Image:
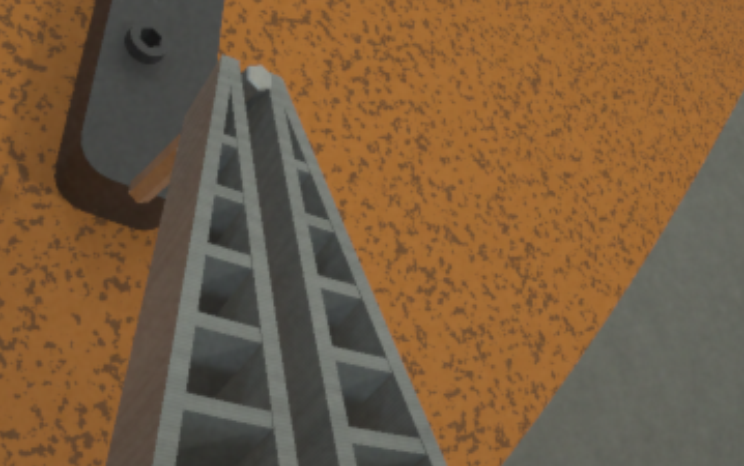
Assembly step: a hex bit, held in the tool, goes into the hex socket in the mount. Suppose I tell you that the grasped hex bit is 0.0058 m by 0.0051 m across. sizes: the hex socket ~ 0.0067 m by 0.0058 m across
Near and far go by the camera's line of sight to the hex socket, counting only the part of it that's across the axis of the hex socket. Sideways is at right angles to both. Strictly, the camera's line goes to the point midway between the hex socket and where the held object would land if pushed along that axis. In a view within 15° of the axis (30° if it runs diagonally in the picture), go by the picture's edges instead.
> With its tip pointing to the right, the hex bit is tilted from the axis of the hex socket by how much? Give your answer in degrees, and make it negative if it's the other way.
-1.3
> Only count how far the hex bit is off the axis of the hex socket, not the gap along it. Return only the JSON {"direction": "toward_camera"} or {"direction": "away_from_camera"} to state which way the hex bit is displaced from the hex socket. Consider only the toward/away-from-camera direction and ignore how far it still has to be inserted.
{"direction": "toward_camera"}
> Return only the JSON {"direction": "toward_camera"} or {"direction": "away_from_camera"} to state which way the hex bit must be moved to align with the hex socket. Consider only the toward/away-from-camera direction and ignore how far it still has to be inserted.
{"direction": "away_from_camera"}
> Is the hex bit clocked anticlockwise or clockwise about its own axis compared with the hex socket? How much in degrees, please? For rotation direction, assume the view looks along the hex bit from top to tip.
Hard to tell from this view: probably between 9.0 degrees clockwise and 20.0 degrees anticlockwise. I'd look again from closer, or from another side.
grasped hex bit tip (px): (139, 192)
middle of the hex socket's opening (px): (150, 37)
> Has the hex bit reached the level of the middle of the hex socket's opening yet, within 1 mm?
no
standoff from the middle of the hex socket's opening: 8 mm
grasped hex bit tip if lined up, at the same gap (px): (164, 19)
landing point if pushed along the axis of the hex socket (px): (124, 207)
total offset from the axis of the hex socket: 50 mm
